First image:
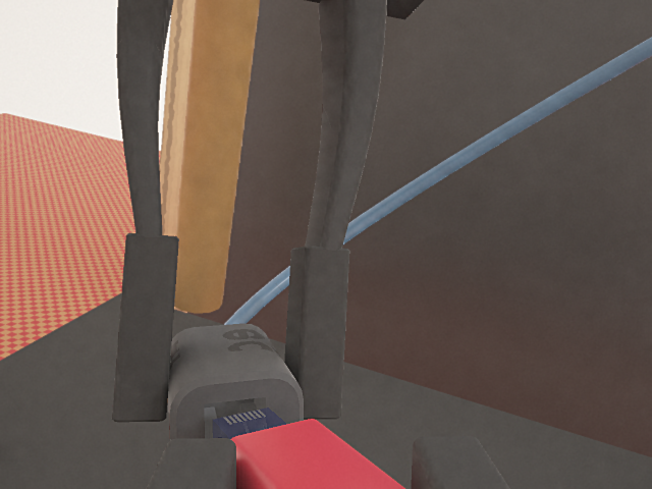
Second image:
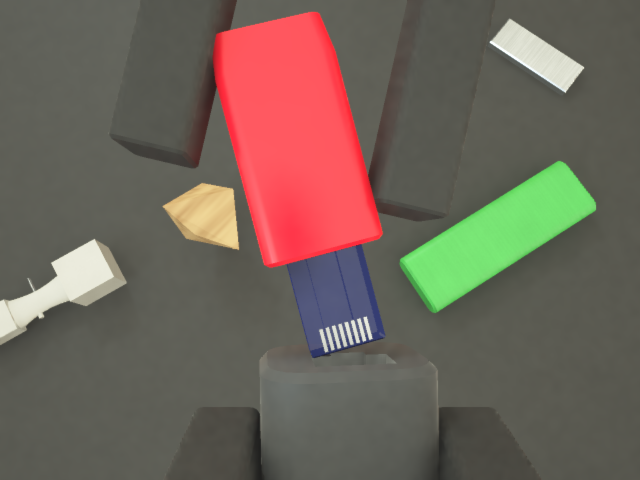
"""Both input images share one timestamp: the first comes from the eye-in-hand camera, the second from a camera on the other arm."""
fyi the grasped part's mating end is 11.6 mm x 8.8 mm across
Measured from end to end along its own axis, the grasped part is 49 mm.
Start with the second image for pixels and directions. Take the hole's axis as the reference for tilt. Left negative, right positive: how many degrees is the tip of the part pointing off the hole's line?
14°

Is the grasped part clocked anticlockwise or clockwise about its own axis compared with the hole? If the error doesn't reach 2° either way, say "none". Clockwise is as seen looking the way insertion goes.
none

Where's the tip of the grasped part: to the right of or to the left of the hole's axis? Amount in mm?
left, 0.9 mm

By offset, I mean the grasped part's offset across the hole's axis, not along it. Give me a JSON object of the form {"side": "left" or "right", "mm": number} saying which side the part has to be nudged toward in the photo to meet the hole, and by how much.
{"side": "right", "mm": 0.9}

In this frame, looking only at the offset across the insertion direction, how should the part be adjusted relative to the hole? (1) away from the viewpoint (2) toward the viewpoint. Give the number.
2

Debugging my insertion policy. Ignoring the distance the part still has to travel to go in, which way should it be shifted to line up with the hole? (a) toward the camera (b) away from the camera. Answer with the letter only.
a

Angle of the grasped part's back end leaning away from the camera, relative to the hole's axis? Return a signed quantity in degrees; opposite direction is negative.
-2

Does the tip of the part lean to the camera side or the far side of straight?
It leans to the far side, by 2°.
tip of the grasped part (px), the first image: (240, 428)
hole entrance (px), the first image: (235, 417)
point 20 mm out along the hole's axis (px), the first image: (251, 468)
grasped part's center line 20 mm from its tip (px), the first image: (285, 475)
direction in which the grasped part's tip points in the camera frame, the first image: [-0.50, -0.12, 0.86]
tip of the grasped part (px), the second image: (346, 344)
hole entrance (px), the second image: (352, 360)
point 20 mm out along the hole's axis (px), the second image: (349, 230)
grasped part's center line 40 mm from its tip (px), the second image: (281, 96)
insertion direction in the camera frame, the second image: [0.02, 1.00, 0.00]
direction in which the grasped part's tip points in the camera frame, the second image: [0.25, 0.97, 0.02]
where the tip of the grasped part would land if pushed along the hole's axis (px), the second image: (346, 358)
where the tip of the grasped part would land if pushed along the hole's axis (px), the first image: (239, 424)
